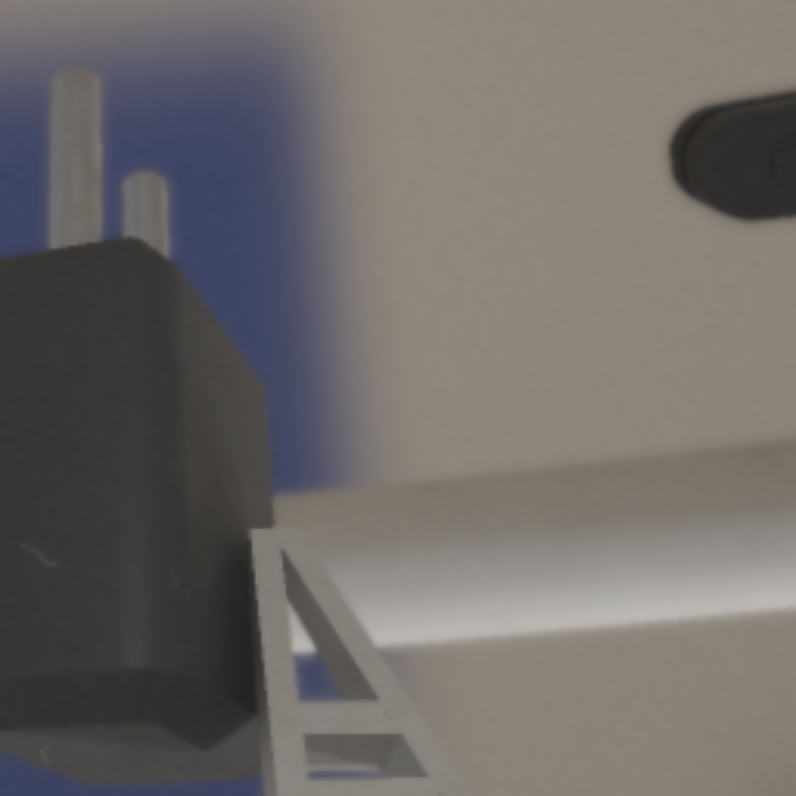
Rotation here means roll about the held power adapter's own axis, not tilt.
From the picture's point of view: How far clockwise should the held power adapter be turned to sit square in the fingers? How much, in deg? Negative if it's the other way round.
19
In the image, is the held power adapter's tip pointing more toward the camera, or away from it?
away
